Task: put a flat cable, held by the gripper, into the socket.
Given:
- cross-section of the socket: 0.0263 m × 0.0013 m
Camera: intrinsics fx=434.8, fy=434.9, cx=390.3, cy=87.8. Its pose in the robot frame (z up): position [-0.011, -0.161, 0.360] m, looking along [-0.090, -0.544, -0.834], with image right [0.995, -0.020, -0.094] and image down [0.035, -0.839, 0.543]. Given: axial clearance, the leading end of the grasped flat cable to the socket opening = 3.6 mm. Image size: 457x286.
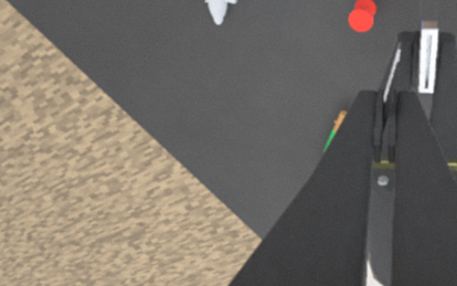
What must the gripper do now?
Tilt the flat cable's back end 4° right, pivoting on its leading end. Turn it 13° counterclockwise, as seen from its back end. Move the flat cable 13 mm right and 1 mm away from the camera. Then slide it straight in.
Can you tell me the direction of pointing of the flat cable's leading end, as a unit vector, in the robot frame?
[0.01, 0.21, -0.98]
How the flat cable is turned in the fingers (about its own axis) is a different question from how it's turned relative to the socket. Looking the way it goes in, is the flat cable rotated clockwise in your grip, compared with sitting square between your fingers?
Yes
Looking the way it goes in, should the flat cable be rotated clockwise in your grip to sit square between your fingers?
No
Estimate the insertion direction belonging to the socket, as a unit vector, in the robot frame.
[-0.06, 0.19, -0.98]
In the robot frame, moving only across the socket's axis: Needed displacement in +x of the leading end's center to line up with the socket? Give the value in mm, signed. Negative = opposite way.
13
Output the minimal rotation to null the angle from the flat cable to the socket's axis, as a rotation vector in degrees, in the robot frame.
[-1, 4, 1]
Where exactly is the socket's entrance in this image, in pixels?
(428, 63)
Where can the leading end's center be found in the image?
(392, 68)
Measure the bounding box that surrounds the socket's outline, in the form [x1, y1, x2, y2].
[424, 34, 431, 89]
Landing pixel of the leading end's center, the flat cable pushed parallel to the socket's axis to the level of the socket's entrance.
(392, 62)
